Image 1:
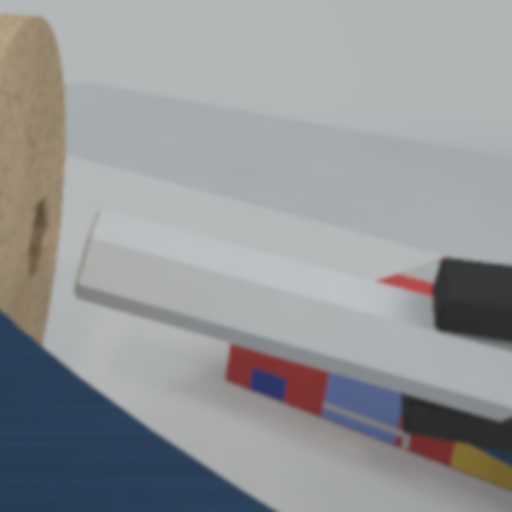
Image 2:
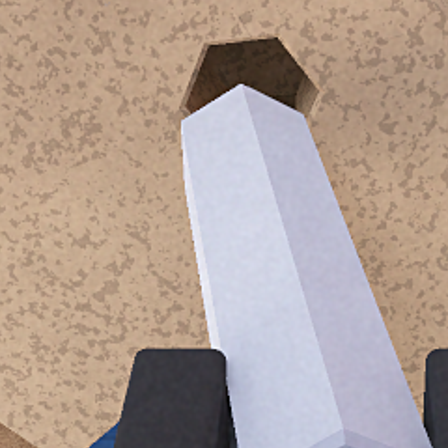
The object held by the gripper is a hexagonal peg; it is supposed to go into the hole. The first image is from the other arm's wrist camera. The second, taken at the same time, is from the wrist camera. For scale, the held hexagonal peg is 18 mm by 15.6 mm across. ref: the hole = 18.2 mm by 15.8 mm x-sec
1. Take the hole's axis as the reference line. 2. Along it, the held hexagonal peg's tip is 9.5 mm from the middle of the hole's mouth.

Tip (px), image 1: (84, 253)
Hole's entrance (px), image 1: (38, 240)
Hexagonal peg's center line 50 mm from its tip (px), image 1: (359, 329)
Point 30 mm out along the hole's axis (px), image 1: (197, 261)
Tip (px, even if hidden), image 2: (242, 148)
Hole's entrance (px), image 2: (251, 100)
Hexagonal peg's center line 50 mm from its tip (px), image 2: (297, 350)
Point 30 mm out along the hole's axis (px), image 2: (239, 191)
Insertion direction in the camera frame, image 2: [0.00, -0.52, 0.85]
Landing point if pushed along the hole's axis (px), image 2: (246, 121)
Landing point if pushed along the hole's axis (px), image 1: (35, 246)

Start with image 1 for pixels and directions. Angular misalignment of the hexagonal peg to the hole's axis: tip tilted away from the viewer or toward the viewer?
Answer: Toward

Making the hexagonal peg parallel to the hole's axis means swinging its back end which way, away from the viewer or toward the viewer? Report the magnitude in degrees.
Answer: Toward, 5°

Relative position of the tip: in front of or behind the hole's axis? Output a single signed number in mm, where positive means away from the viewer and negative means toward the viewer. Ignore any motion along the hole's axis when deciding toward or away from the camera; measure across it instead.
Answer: -2.8

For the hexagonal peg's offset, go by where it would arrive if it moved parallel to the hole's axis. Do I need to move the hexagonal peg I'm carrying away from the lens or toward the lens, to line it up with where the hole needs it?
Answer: I need to move it away from the lens.

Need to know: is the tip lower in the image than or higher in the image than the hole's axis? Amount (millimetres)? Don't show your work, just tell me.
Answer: Lower, 1.3 mm

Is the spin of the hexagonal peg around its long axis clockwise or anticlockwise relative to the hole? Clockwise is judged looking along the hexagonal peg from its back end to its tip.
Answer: Anticlockwise

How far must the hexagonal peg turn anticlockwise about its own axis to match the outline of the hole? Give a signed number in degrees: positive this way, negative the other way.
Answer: -23
